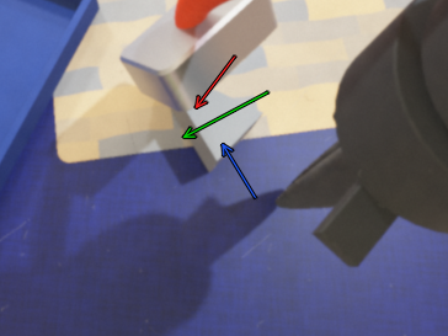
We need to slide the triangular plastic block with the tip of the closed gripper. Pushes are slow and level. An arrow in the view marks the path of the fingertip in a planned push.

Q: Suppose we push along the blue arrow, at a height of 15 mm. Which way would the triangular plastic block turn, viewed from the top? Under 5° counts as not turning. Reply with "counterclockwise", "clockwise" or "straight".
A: straight

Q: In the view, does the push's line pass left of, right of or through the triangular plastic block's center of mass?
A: Through it

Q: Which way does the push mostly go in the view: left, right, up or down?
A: up

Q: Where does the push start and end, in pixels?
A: From (255, 197) to (222, 144)
